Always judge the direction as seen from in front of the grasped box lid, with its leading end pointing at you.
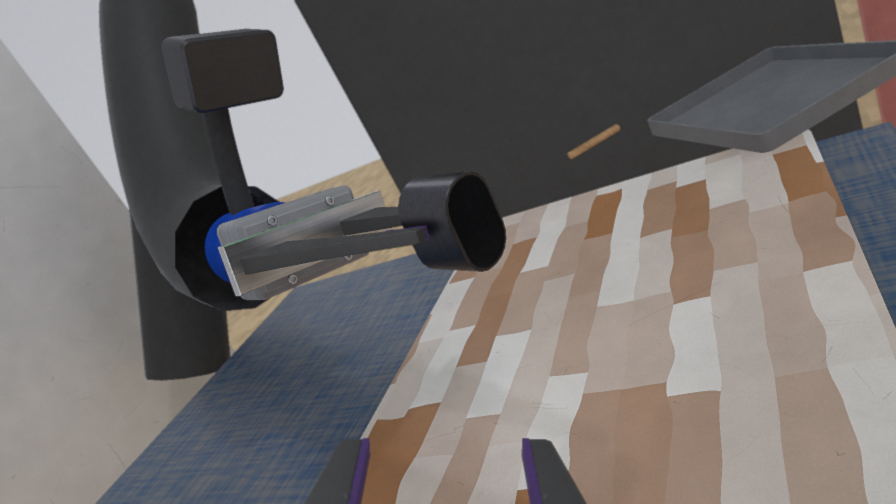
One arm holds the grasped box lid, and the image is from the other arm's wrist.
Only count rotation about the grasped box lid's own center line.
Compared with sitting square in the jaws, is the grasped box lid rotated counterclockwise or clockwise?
Counterclockwise
